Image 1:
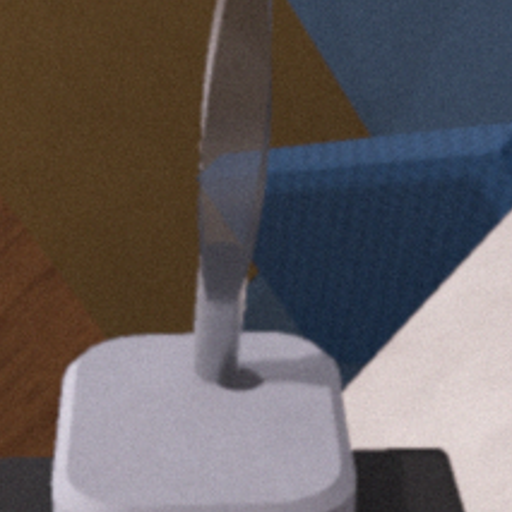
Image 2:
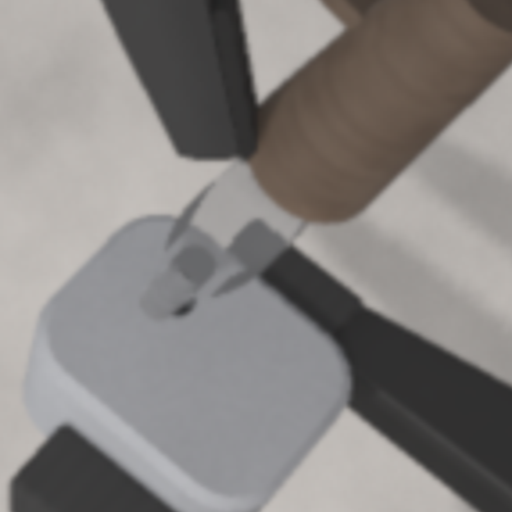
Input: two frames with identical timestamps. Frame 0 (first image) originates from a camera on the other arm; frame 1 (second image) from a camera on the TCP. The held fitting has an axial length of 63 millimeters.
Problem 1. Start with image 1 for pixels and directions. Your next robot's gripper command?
Tilt the held fitting's tail end 5 deg left and 10 deg farther from the camera, pivoting on its tip. Shift the held fitting 2.0 mm right and 1.0 mm closer to the camera. Then slide it straight in.
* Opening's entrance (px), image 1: (240, 379)
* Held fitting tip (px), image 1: (214, 368)
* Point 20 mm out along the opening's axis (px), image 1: (238, 141)
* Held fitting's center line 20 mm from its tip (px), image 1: (233, 152)
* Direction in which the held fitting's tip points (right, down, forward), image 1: [-0.02, 0.72, 0.69]
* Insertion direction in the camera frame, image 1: [0.05, 0.83, 0.55]
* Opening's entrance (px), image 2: (177, 298)
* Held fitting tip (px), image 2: (156, 303)
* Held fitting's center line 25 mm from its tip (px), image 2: (259, 205)
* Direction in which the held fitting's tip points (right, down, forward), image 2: [-0.46, 0.25, 0.85]
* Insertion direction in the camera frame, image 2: [-0.29, 0.31, 0.91]
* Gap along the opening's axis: 0.5 mm
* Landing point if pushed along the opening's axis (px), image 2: (155, 304)
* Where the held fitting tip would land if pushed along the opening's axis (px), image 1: (214, 373)
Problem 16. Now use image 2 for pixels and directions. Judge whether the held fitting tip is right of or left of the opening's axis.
Left
